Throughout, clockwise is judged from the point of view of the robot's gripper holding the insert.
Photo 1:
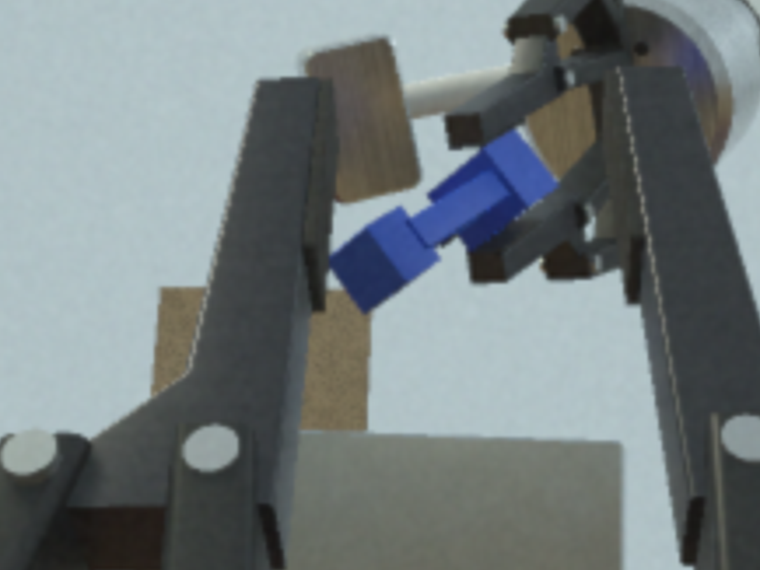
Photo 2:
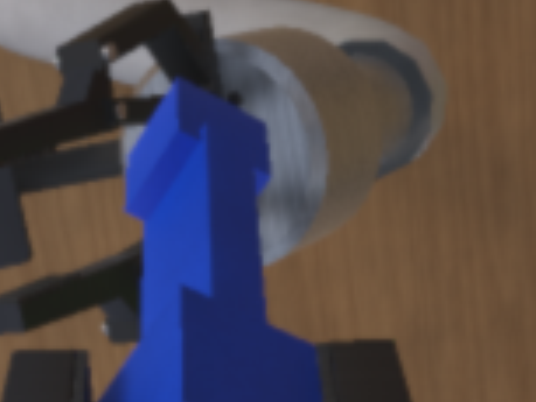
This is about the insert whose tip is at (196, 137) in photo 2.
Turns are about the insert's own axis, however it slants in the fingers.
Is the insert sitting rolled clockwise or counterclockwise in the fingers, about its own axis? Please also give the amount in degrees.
31.8° clockwise

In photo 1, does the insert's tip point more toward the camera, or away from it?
toward

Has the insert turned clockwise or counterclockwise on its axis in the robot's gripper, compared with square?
clockwise
